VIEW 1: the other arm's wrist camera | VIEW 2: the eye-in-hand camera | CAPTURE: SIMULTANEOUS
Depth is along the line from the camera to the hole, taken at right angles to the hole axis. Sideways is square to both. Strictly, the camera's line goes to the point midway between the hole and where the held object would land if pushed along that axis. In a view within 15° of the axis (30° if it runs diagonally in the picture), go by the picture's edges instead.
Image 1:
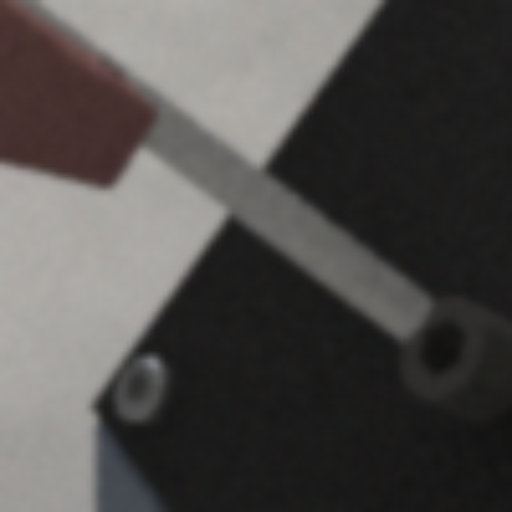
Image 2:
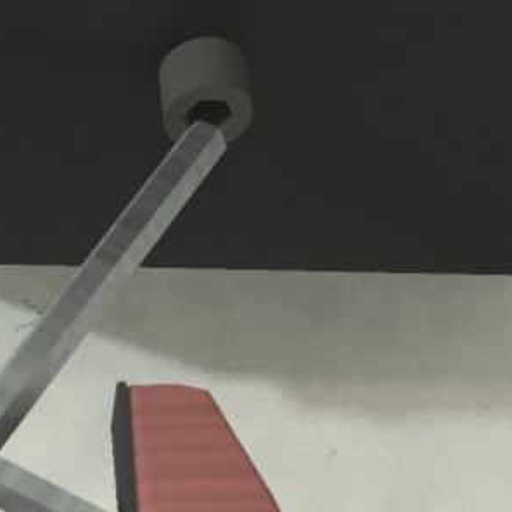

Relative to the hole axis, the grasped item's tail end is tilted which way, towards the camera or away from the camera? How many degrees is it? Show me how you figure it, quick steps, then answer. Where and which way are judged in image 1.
If it were straight, the grasped item would be seen about 43° from end-on
It's seen about 75° from end-on
Its tail end leans 75 - 43 = 32° away from the camera, so its tip points towards the camera
=> Away, 32°

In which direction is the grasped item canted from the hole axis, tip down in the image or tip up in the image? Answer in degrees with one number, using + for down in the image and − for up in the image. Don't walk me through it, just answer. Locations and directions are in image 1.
+8

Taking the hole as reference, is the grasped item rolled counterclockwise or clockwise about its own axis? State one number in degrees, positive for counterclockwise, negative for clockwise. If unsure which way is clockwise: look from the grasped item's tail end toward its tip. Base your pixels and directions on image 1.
+4

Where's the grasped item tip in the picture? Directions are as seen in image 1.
(419, 321)

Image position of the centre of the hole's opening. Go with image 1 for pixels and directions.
(442, 347)

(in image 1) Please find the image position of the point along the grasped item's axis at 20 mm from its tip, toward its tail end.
(214, 167)

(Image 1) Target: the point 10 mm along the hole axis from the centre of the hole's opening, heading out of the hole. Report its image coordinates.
(364, 306)

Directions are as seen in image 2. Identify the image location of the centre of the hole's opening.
(208, 117)

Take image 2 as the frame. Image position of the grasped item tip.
(207, 137)

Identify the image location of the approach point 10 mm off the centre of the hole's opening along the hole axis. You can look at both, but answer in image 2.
(218, 197)

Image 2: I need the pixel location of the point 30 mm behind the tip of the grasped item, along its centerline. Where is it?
(42, 353)

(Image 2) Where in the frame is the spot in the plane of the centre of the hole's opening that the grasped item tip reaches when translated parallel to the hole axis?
(204, 110)

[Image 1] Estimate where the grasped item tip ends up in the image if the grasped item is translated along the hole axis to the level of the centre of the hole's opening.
(444, 335)

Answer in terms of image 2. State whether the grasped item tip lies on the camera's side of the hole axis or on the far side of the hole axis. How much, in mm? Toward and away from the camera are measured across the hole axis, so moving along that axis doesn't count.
Camera's side, 0.9 mm

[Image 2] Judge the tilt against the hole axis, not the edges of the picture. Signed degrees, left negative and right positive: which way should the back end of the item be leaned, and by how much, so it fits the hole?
+31°

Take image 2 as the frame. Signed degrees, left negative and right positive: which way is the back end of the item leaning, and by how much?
-31°

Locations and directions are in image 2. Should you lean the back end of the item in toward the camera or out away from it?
away
